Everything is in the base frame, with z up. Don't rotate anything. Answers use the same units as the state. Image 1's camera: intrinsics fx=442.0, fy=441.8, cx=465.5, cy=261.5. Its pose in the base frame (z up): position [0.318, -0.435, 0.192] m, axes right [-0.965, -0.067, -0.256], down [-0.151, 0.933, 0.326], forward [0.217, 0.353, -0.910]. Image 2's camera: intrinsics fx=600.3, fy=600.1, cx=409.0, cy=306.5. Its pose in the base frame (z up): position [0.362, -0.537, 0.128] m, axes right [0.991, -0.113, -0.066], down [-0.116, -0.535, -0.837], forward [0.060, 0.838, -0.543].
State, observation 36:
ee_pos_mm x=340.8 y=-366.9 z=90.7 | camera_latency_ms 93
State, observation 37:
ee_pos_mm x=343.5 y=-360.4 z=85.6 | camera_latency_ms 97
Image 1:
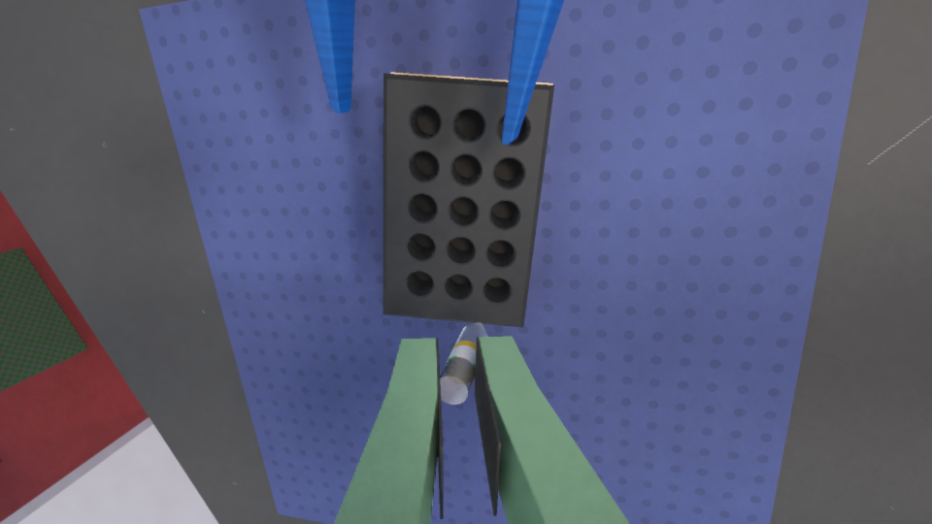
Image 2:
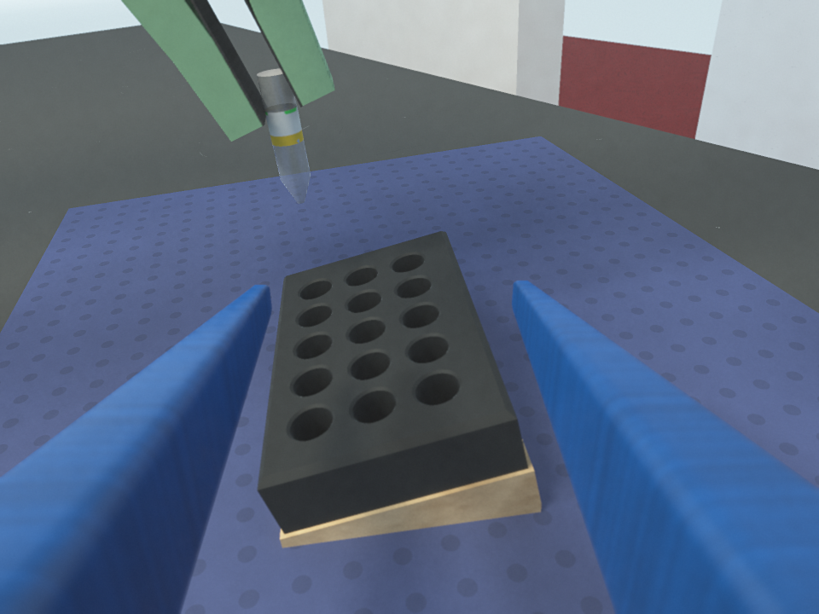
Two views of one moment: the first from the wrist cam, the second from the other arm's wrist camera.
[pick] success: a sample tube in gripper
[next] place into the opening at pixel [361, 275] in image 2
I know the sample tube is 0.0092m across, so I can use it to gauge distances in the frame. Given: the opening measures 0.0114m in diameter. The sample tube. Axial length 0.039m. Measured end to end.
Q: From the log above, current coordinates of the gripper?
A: x=343.5 y=-360.4 z=85.6

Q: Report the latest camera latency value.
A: 97 ms

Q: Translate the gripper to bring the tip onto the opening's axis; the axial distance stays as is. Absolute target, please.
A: x=353.3 y=-360.2 z=87.5

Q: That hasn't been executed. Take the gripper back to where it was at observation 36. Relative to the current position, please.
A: x=-2.7 y=-6.5 z=5.1
